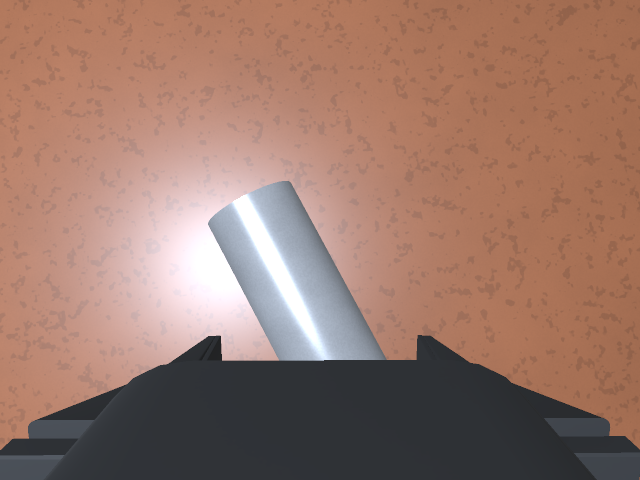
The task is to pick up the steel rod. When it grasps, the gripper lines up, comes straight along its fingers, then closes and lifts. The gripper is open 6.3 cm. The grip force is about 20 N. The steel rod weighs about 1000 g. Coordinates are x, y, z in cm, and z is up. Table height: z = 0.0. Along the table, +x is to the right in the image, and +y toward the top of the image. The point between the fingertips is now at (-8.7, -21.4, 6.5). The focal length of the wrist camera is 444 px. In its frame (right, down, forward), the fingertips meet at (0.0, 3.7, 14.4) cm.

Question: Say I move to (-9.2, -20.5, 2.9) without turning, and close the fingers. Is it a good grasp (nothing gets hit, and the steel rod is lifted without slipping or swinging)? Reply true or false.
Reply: false

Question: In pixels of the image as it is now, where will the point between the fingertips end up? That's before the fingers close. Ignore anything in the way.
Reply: (306, 314)

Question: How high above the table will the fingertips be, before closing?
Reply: 2.9 cm
